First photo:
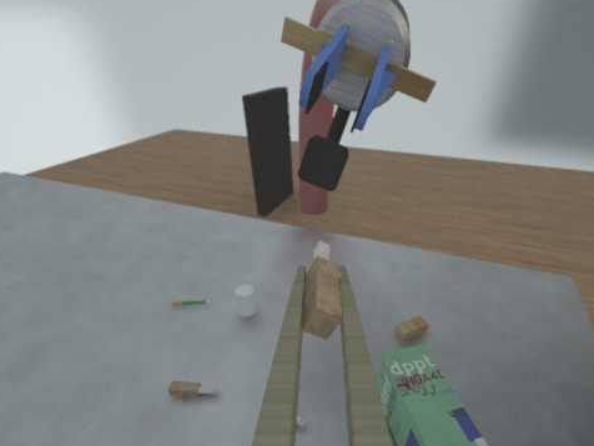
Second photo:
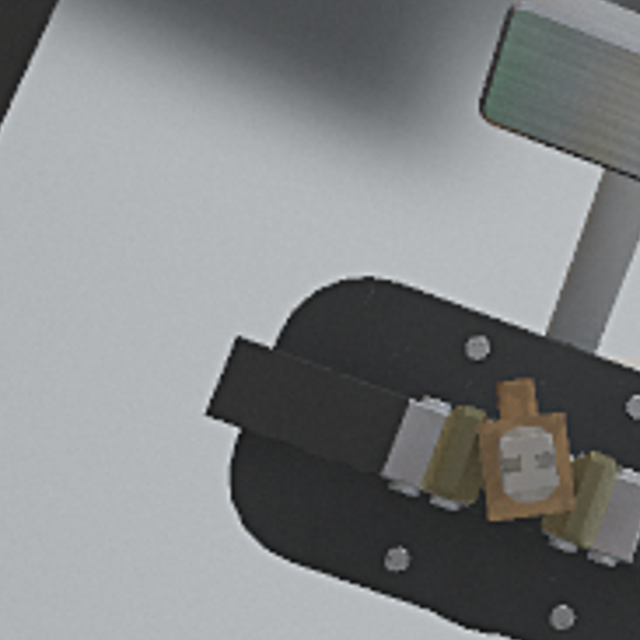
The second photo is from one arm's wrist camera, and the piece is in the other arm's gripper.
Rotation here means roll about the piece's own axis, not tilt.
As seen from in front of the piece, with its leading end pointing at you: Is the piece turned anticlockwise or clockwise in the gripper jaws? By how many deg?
Anticlockwise, 27°
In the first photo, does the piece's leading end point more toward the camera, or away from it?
Away
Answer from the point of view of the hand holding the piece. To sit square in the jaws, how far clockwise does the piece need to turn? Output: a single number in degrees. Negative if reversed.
-27
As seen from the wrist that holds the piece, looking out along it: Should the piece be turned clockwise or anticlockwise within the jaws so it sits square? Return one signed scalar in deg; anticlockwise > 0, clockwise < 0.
27
